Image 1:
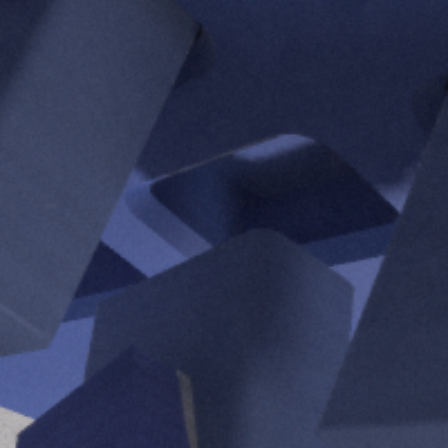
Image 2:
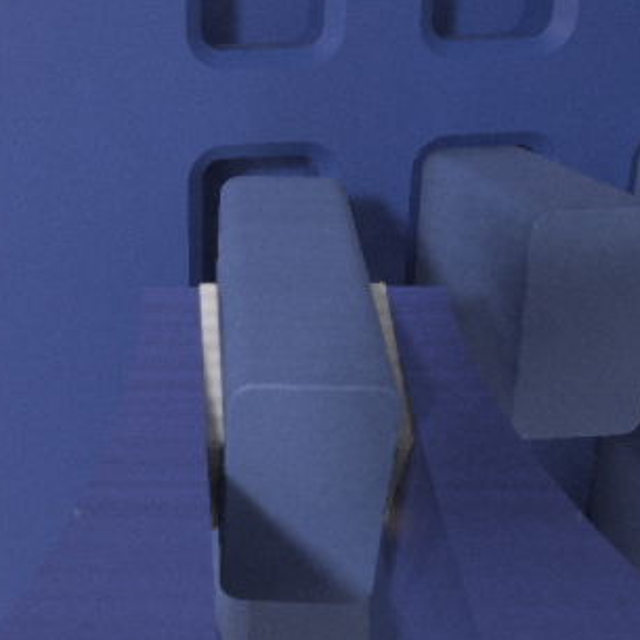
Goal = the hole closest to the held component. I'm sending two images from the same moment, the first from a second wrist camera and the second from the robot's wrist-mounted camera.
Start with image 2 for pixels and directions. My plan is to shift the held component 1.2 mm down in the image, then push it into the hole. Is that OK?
No. Tilt the held component's back end 7 degrees right and 13 degrees up in the image, pivoting on its tip. Then make that move, and slide it straight in.
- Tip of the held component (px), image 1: (219, 297)
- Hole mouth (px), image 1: (259, 218)
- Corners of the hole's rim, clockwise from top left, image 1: (133, 201), (304, 143), (403, 236), (224, 276)
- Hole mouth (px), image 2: (262, 259)
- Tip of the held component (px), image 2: (276, 271)
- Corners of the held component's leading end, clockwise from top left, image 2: (220, 175), (347, 176), (327, 359), (213, 356)
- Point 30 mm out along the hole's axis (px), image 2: (319, 344)
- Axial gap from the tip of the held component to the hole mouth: 9.2 mm
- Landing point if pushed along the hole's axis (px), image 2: (262, 250)
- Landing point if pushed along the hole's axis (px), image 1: (252, 221)
